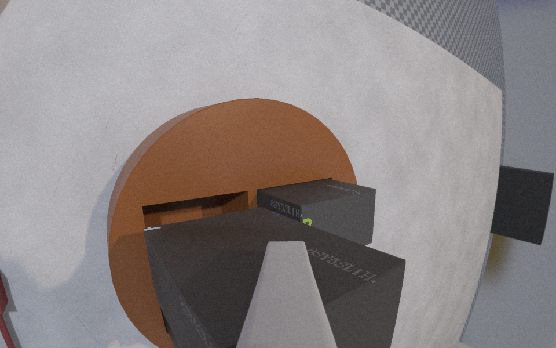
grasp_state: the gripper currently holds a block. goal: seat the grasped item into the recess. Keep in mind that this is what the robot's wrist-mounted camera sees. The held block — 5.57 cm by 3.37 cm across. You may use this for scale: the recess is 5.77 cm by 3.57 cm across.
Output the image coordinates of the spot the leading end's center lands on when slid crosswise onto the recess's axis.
(217, 246)
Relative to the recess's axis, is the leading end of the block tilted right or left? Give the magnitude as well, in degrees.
1.1 deg left
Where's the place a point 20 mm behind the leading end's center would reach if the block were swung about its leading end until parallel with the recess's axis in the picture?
(227, 270)
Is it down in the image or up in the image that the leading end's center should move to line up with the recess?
Up
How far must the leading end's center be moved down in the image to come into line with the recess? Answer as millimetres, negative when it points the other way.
-2.0
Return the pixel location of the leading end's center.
(209, 252)
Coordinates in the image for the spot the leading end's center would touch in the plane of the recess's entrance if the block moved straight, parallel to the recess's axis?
(193, 236)
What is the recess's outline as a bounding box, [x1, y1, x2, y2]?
[142, 190, 250, 272]
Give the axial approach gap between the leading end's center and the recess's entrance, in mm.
23.2
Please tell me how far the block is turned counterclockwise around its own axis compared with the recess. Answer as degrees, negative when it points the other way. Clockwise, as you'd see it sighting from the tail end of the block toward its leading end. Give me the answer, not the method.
0.0
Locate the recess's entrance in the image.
(200, 231)
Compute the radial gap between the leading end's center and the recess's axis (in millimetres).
4.6
